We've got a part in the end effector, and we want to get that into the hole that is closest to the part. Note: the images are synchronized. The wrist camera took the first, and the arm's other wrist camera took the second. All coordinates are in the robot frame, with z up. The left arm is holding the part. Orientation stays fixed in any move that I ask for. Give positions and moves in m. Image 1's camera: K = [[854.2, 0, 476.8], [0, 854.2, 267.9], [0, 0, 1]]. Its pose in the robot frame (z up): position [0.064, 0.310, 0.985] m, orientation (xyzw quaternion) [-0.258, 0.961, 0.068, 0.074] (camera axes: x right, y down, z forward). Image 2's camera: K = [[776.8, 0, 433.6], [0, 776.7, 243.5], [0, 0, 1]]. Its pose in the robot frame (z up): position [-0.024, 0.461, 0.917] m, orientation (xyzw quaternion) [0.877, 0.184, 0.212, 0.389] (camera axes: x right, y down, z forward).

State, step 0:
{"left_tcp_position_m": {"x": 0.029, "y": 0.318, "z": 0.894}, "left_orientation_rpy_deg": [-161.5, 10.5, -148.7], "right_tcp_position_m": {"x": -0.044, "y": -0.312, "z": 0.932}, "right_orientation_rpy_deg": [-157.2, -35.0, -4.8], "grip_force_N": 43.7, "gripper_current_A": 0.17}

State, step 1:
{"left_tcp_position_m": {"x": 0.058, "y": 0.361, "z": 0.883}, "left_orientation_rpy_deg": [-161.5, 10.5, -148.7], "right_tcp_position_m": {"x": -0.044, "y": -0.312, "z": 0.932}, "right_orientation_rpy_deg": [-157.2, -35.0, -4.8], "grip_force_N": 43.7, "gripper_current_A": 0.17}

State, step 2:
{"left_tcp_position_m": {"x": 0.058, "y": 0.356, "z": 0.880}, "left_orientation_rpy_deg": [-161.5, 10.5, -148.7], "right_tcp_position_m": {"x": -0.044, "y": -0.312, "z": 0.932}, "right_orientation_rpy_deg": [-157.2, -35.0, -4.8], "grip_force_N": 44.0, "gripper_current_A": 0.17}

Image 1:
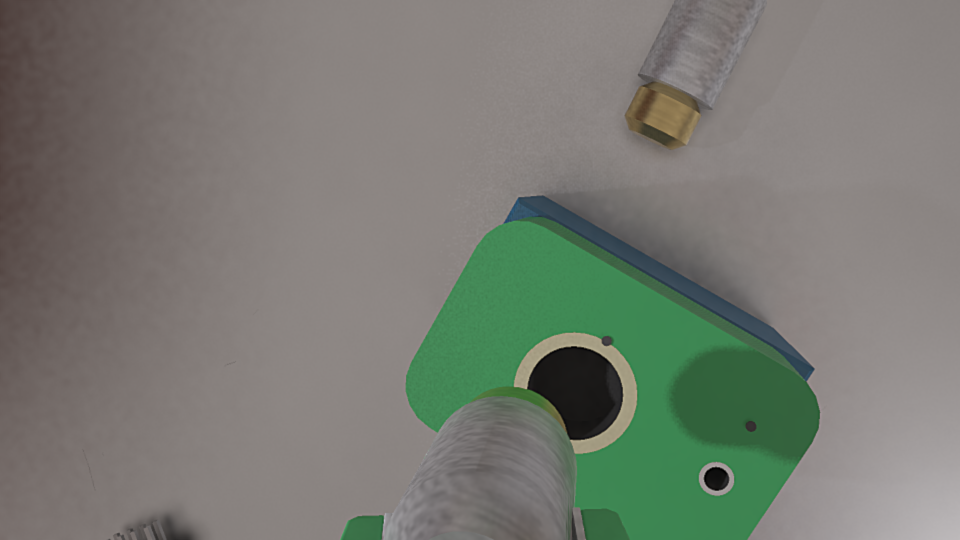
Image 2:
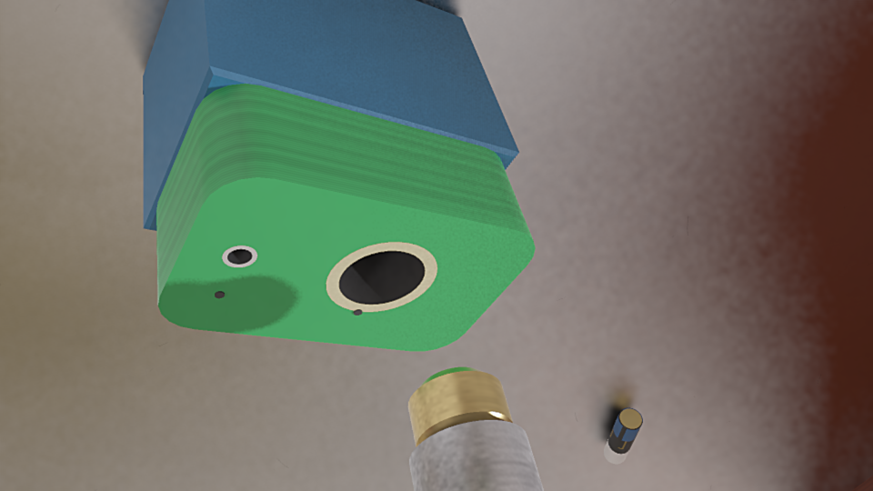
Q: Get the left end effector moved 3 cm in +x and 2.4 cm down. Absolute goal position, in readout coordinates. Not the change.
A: {"x": 0.088, "y": 0.356, "z": 0.856}
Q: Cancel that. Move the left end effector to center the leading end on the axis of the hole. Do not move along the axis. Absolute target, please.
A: {"x": 0.051, "y": 0.351, "z": 0.880}
